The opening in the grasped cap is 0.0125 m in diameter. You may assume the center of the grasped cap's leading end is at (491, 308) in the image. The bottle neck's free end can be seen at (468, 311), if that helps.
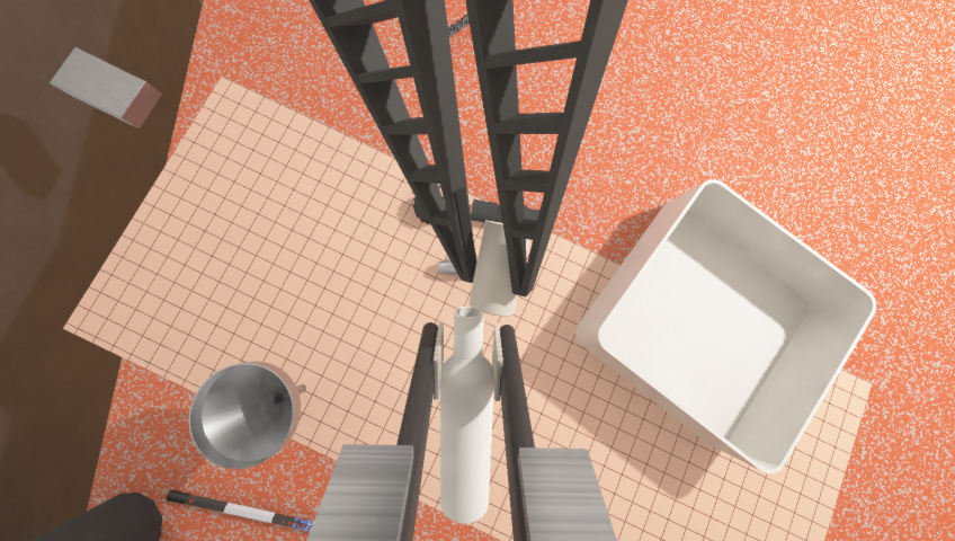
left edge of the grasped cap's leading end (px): (468, 304)
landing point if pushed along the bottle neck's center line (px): (490, 324)
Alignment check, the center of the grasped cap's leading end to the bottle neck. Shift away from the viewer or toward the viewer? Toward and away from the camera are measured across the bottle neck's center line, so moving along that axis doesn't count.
away
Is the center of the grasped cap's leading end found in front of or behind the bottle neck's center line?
in front
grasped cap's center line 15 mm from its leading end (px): (500, 263)
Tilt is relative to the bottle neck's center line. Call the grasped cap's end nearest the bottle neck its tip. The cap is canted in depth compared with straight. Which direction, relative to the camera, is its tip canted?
Toward the camera
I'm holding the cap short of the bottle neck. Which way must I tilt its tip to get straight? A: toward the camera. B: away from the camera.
B
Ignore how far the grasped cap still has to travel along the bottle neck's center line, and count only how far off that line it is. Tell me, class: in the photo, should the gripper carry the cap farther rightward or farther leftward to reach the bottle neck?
It should carry it farther leftward.
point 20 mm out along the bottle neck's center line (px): (470, 256)
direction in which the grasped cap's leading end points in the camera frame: [-0.20, 0.97, 0.15]
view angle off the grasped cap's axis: 76°
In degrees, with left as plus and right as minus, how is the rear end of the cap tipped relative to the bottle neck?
-10°
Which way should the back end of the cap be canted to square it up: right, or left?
It should be canted left.
